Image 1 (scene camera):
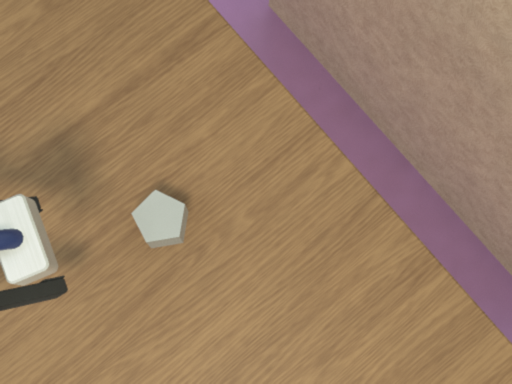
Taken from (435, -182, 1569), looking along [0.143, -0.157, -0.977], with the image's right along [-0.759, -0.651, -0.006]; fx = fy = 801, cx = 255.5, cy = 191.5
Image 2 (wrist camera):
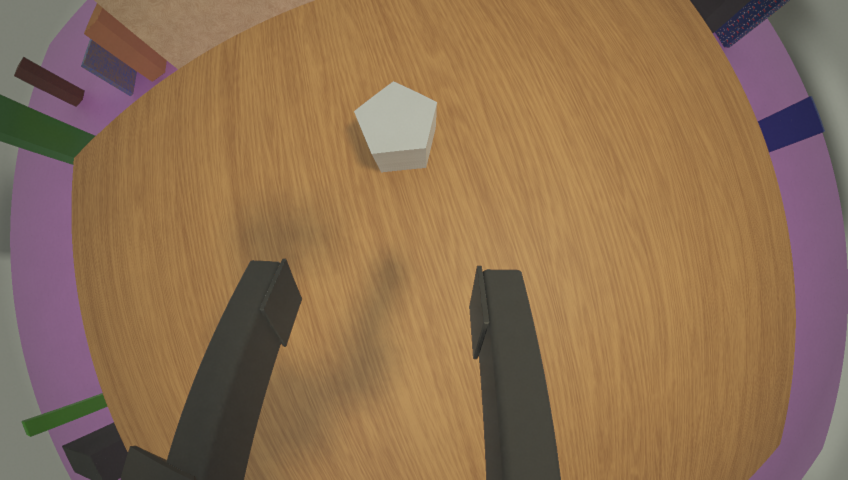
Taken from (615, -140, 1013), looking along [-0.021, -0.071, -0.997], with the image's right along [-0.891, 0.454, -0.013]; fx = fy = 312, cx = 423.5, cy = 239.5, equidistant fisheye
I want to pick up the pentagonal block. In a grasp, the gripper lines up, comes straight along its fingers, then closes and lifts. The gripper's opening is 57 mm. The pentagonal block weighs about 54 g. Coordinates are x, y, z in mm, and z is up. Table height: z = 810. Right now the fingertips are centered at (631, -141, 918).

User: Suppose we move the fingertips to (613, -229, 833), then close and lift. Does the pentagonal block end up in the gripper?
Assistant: No.

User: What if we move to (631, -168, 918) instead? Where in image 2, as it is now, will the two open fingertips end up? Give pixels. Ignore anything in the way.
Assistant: (265, 207) and (432, 209)
